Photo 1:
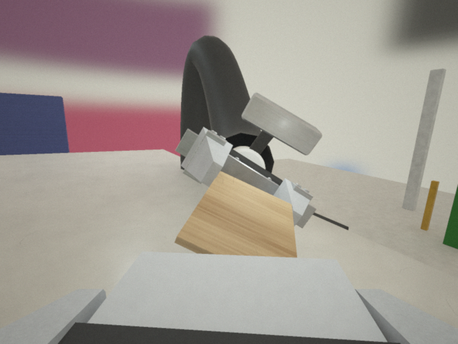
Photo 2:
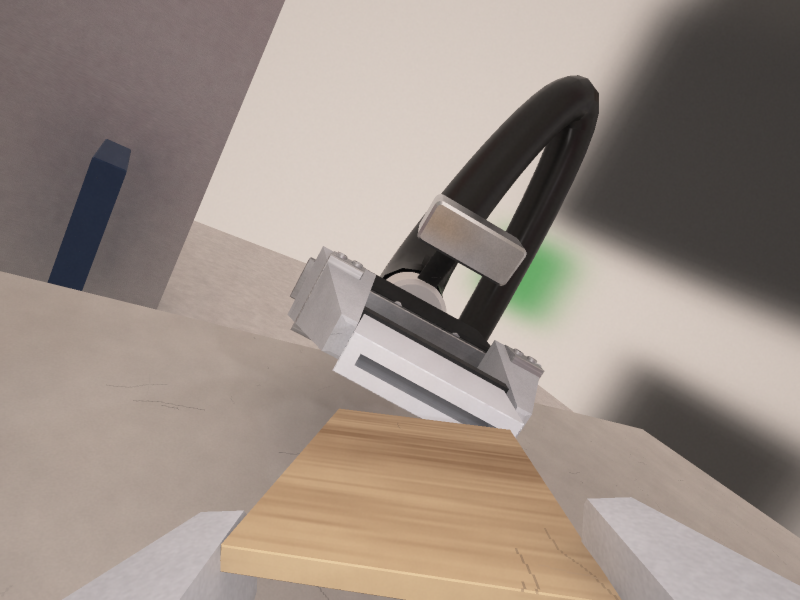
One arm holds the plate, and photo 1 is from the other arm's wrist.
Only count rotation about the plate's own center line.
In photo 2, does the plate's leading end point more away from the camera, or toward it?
away
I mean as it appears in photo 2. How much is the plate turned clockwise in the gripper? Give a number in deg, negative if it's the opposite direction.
8
